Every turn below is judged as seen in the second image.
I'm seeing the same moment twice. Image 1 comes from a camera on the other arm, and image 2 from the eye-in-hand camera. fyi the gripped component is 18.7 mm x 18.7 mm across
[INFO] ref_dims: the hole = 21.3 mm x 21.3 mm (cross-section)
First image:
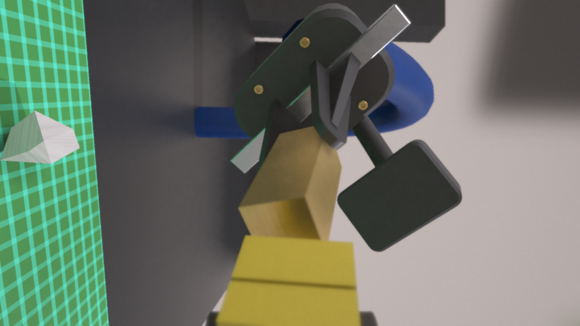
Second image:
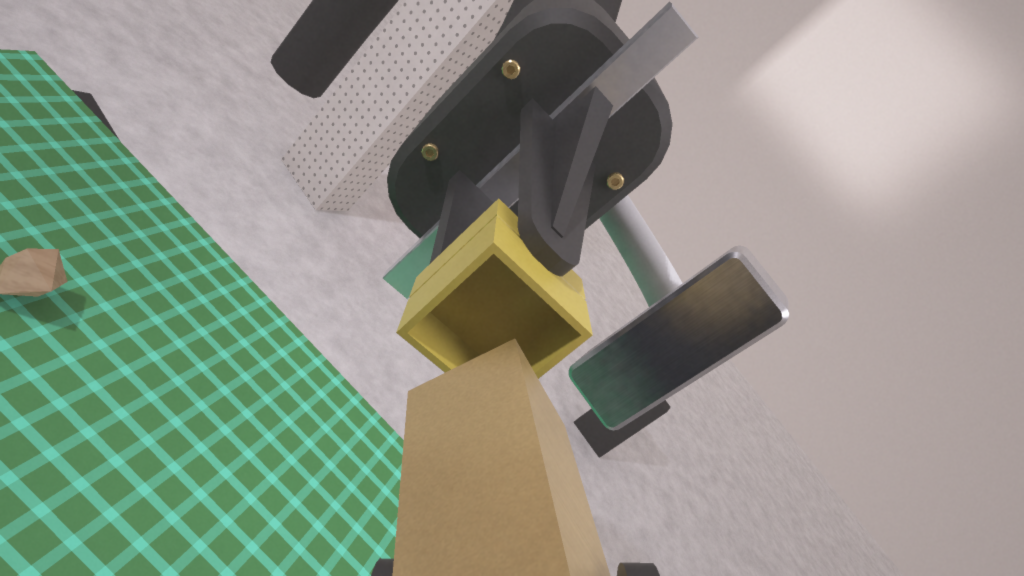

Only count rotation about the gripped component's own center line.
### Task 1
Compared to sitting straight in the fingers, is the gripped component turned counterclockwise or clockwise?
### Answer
counterclockwise
